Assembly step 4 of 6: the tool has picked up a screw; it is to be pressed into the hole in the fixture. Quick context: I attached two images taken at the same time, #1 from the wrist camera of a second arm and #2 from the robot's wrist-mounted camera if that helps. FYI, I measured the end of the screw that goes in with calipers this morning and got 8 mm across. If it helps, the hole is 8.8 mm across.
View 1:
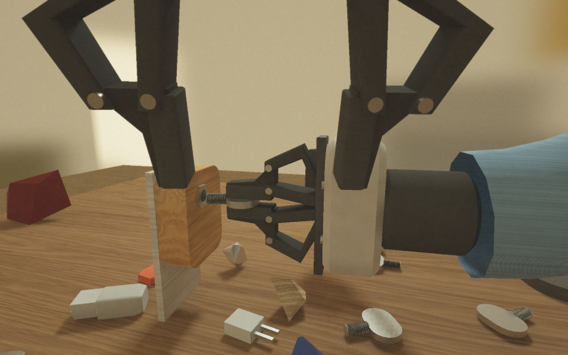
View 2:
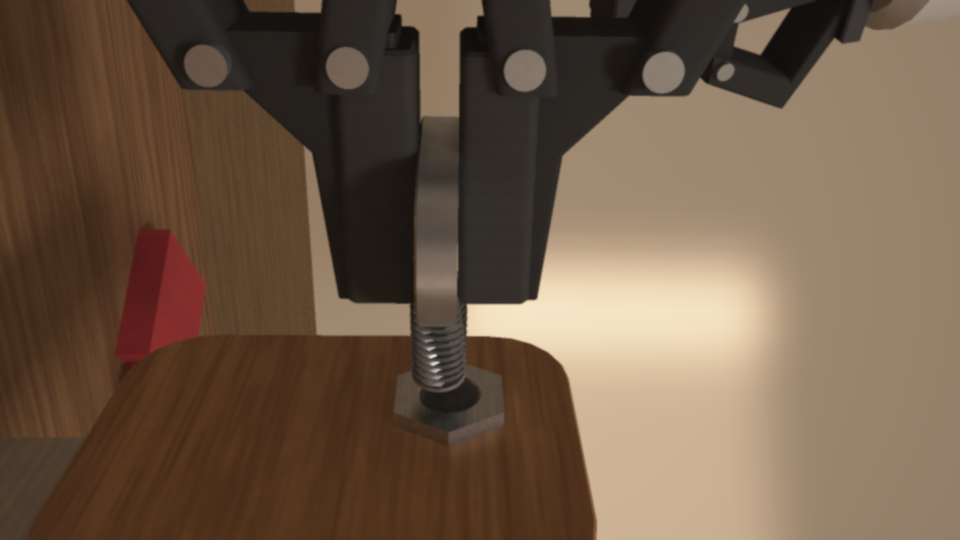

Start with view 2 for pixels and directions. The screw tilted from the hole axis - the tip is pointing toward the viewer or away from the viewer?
Away
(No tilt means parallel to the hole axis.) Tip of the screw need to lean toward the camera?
Yes
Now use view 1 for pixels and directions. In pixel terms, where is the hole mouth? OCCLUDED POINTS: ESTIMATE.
(203, 196)
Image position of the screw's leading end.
(207, 198)
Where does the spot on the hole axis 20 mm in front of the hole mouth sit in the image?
(230, 197)
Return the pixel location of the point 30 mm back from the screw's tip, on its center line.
(249, 199)
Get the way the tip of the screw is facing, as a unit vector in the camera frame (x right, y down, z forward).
[-0.99, -0.01, 0.12]
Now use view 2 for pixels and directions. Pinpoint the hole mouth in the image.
(449, 393)
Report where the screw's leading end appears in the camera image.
(438, 375)
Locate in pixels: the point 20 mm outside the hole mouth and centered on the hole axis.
(449, 271)
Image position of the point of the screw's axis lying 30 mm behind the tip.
(438, 191)
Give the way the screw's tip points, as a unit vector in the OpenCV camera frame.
[-0.03, 0.83, 0.56]
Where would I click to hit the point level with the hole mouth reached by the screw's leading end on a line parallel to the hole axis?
(438, 392)
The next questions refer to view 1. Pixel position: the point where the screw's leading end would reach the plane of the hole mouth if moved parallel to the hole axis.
(203, 198)
